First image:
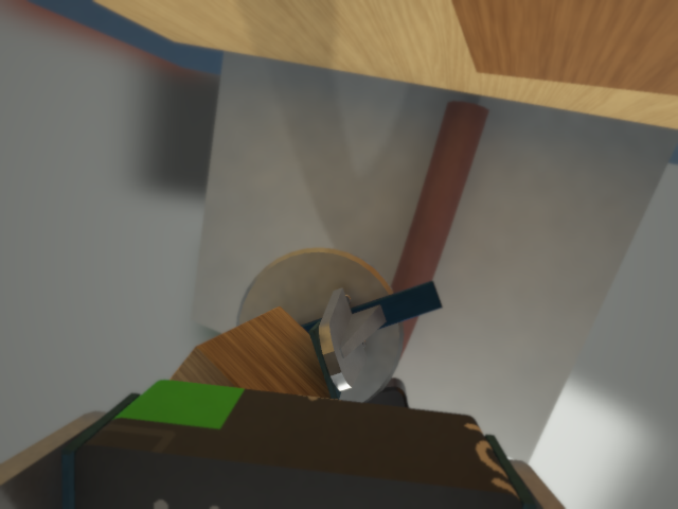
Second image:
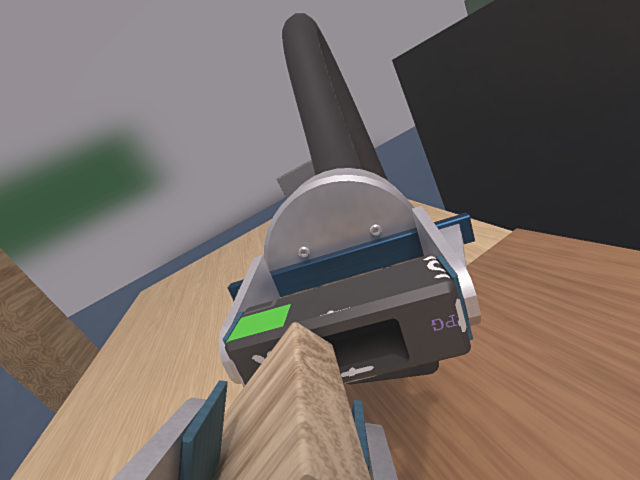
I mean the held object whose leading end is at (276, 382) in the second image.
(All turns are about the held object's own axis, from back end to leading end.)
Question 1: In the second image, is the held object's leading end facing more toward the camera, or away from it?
Away

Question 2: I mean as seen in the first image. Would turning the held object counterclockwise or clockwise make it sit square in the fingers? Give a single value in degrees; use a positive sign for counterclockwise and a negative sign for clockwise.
-29.0

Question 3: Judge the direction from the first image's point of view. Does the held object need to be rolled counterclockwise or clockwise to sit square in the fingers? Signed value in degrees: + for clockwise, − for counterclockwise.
29.0
